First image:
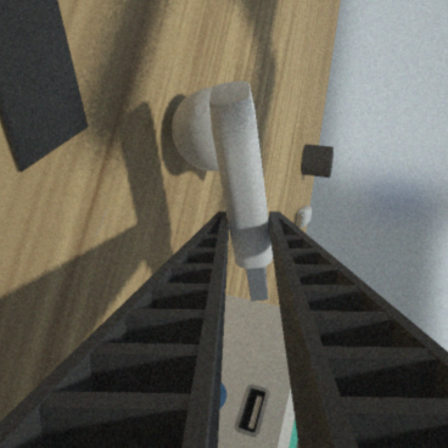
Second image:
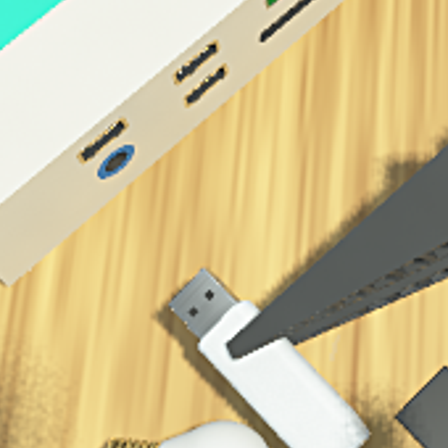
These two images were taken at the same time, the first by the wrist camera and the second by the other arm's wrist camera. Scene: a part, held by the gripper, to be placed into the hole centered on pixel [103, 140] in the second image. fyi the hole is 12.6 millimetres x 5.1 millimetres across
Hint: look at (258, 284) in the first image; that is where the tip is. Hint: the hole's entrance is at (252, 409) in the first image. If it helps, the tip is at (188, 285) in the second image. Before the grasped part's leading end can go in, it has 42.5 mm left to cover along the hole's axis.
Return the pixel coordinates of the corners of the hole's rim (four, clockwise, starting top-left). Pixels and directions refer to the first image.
(250, 387), (266, 392), (254, 433), (237, 427)
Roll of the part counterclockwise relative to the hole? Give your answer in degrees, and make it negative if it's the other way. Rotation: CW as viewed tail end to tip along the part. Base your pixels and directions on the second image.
+18
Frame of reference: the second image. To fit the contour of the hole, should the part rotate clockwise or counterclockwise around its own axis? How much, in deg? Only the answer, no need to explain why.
clockwise, 18°
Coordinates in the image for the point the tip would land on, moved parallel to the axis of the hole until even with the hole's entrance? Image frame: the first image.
(261, 382)
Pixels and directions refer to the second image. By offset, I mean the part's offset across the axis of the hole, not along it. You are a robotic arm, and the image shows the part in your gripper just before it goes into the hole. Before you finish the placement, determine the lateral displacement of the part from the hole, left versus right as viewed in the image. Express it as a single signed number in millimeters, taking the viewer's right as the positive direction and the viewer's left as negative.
-8.6 mm
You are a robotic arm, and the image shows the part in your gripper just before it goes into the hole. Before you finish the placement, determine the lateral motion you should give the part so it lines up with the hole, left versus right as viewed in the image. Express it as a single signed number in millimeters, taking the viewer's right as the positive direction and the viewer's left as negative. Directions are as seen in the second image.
+8.6 mm
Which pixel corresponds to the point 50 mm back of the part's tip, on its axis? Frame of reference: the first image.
(232, 108)
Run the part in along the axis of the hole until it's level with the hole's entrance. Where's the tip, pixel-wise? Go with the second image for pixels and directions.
(74, 163)
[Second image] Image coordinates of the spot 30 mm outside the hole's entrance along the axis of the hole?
(182, 224)
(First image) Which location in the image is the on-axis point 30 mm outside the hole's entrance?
(249, 342)
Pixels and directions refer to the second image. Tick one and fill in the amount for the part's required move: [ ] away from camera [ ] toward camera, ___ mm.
Away from camera, 1.1 mm
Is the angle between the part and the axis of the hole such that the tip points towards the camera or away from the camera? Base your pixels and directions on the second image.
towards
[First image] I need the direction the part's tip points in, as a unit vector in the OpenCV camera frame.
[0.14, 0.88, 0.44]
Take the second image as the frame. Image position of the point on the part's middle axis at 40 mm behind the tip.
(306, 412)
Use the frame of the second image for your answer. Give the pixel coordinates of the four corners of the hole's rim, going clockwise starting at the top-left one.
(80, 153), (120, 119), (125, 127), (85, 161)
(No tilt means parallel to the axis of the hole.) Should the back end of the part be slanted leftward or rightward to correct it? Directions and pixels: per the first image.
It should be slanted rightward.
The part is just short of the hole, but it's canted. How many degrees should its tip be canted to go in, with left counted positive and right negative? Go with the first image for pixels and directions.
+5°
